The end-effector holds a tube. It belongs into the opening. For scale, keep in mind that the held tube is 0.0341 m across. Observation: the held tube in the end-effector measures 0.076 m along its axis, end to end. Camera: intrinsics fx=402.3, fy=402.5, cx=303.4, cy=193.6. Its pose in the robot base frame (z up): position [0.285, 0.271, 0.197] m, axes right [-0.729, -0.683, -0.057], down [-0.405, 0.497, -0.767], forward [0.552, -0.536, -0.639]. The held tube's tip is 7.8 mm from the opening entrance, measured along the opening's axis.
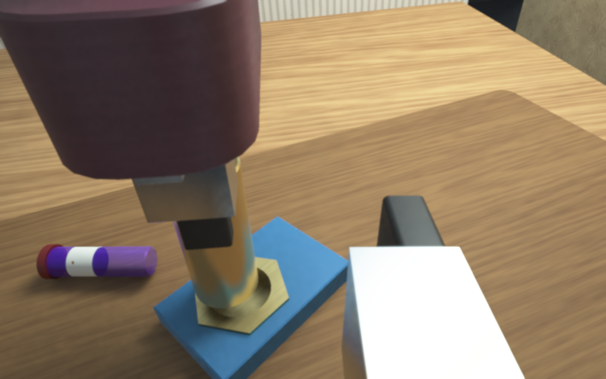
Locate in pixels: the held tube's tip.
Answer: (226, 281)

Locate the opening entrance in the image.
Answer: (240, 289)

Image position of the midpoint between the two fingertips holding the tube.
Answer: (215, 206)

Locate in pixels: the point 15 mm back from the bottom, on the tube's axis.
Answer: (222, 262)

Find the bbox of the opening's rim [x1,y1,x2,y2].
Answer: [208, 265, 271, 317]

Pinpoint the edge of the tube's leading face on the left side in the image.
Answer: (194, 290)

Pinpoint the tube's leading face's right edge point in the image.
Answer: (257, 272)

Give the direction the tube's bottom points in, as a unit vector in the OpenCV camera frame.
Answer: [0.03, 0.78, 0.62]

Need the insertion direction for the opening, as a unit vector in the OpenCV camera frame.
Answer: [0.06, 0.77, 0.64]

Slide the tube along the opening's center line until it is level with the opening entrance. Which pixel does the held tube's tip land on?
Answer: (229, 290)

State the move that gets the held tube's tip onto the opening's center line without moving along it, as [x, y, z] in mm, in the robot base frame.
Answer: [-4.1, -4.3, 0.0]

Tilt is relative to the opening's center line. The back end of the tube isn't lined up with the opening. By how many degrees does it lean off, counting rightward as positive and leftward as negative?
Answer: +1.8°

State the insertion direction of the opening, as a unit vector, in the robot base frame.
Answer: [0.00, 0.00, -1.00]

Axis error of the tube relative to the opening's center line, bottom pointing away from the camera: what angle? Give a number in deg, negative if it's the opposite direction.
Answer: -0.7

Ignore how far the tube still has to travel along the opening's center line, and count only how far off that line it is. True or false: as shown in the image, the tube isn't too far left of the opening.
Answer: False

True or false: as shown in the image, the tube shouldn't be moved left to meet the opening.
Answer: True
